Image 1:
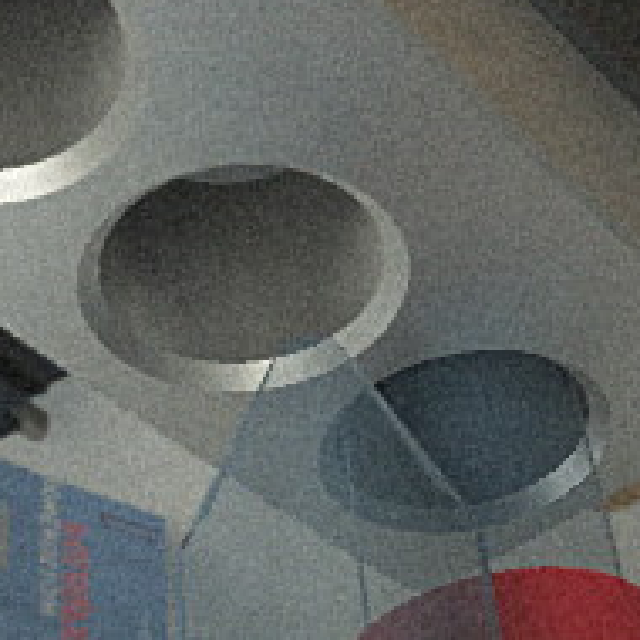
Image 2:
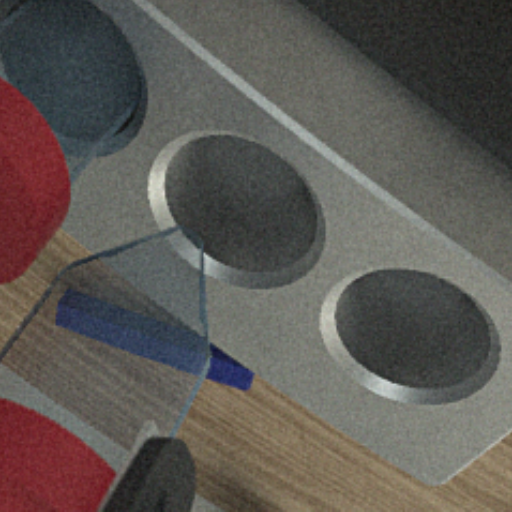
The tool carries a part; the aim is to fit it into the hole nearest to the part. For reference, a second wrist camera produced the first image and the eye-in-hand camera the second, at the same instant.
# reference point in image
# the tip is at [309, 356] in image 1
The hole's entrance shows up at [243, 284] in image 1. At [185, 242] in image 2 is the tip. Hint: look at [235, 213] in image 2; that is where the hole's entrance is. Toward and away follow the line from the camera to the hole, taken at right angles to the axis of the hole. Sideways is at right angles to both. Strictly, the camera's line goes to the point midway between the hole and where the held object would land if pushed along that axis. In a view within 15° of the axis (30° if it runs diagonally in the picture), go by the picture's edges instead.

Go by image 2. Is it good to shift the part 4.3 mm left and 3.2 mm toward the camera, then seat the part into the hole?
No. That move goes the wrong way. Shift the part 4.3 mm right and 3.2 mm toward the camera. Then guide it straight in.
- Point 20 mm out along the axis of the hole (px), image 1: [256, 453]
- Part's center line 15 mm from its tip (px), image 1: [322, 491]
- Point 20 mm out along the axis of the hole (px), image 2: [190, 288]
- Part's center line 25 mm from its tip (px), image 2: [121, 341]
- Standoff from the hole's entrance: 8.8 mm
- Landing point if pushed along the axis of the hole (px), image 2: [204, 211]
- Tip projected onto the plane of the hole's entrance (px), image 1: [301, 286]
